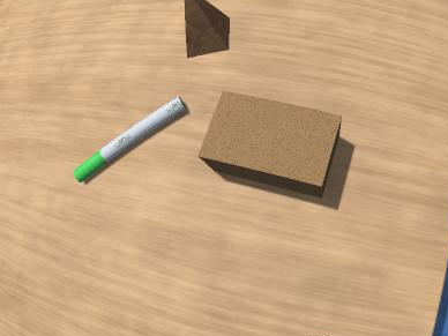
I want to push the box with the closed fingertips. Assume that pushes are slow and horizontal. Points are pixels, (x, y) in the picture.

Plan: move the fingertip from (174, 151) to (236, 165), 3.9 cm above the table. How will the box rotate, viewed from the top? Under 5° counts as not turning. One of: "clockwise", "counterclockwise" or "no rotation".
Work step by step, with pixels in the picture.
In the picture, it goes mostly right.
The center of mass is at (272, 144). Projected to the push's height, it's at (269, 137).
The push's line passes below the center of mass.
Pushing right, below the center of mass, turns it counterclockwise.
Answer: counterclockwise
